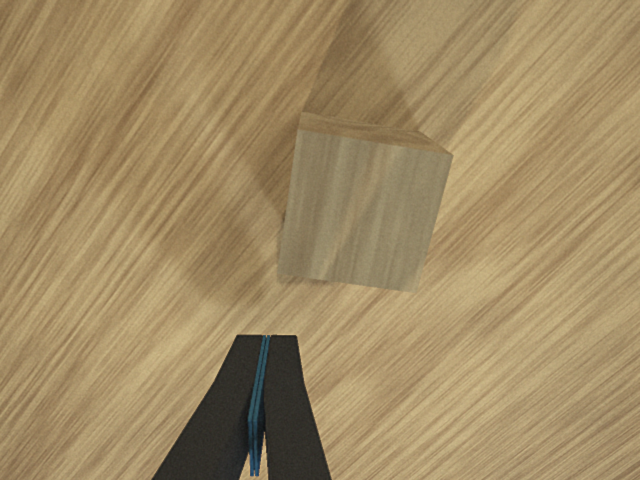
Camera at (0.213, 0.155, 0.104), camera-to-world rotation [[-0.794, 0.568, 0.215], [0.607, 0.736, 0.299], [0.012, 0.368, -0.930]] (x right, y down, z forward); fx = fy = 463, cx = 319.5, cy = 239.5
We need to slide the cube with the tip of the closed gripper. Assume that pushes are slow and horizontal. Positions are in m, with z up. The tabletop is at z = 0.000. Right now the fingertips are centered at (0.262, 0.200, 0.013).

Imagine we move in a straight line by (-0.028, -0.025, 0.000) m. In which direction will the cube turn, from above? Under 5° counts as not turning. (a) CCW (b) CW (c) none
b
